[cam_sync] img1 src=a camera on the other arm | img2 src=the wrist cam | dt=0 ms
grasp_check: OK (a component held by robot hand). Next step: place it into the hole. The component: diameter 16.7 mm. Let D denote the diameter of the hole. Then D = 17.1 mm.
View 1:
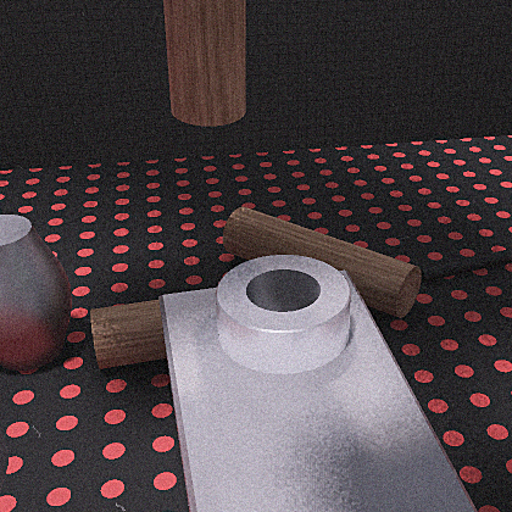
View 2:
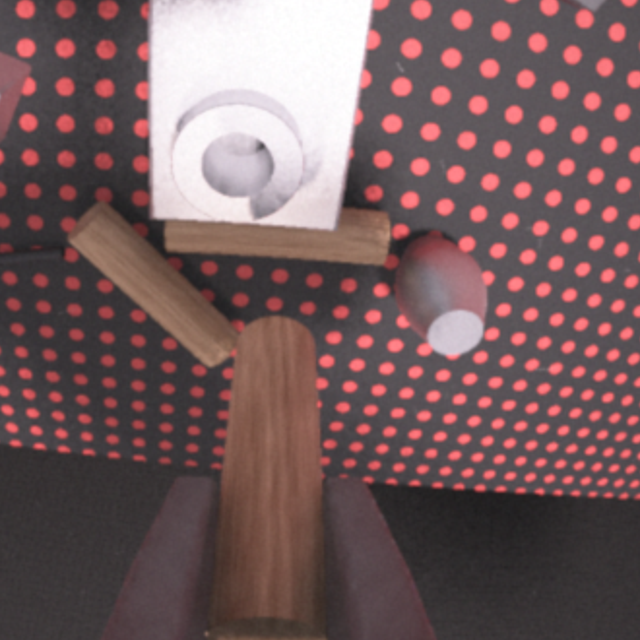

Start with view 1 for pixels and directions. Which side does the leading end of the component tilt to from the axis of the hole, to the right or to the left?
left
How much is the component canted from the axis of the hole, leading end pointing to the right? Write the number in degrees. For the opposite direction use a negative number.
-2
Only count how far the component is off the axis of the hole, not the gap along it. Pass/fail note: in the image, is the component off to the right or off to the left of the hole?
Off to the left
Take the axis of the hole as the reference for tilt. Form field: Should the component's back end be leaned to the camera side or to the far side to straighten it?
The back end should be leaned 4° to the far side.
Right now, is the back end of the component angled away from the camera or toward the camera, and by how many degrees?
Toward the camera, 4 degrees
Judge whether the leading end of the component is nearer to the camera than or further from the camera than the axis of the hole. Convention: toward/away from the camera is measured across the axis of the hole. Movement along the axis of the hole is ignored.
further
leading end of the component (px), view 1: (208, 109)
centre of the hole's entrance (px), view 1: (283, 289)
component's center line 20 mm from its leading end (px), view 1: (205, 20)
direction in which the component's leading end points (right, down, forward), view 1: [-0.06, 0.78, 0.62]
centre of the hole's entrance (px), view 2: (237, 165)
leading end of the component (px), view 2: (275, 349)
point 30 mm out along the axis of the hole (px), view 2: (230, 229)
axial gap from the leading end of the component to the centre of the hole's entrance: 34.0 mm
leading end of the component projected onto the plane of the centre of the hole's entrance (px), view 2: (274, 261)
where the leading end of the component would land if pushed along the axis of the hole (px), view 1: (218, 238)
